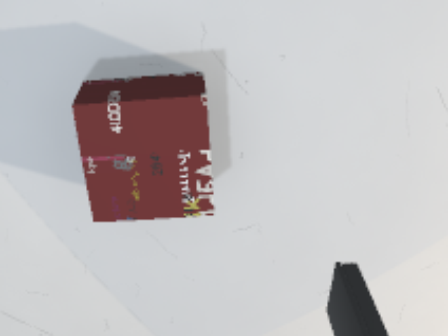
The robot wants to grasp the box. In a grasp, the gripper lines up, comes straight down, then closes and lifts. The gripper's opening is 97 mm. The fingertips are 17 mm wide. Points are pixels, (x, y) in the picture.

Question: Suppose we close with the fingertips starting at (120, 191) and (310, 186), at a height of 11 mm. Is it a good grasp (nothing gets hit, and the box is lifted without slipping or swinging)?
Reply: No.
